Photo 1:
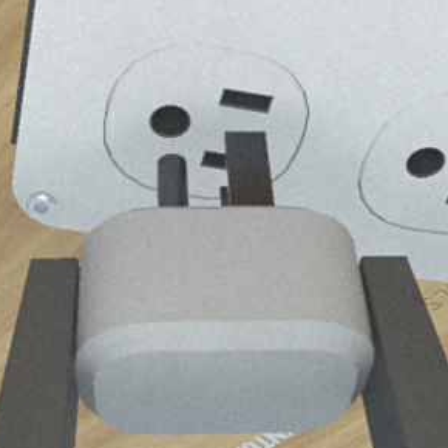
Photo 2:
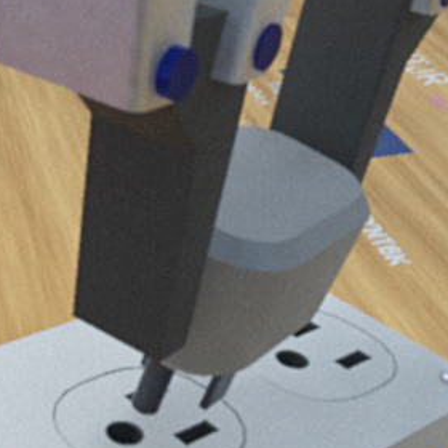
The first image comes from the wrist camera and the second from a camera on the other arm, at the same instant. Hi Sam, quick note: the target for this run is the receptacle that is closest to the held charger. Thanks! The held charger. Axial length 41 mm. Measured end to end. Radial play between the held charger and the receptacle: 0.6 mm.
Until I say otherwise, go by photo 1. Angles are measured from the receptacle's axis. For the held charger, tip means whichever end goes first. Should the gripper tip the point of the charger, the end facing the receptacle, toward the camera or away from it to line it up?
Away from it

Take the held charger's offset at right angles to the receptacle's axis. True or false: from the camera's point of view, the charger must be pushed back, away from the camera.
False

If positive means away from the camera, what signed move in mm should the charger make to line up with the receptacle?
-1 mm

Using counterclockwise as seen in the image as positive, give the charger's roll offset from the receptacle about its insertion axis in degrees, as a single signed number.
11
